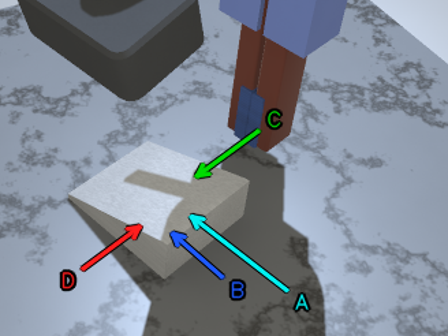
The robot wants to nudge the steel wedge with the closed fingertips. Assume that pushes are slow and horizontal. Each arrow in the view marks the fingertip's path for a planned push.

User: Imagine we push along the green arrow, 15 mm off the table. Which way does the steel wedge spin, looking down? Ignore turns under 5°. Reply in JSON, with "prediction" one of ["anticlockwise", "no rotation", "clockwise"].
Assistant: {"prediction": "no rotation"}
